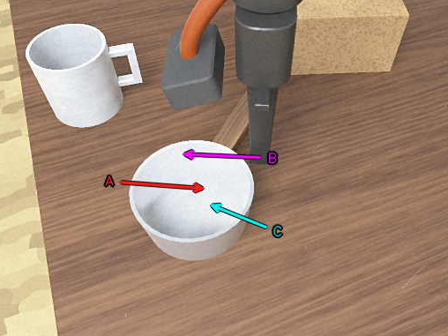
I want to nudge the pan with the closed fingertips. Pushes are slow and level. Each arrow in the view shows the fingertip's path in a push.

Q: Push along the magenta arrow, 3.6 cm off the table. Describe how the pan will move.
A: It slides, and turns counterclockwise by about 35° (seen from above).
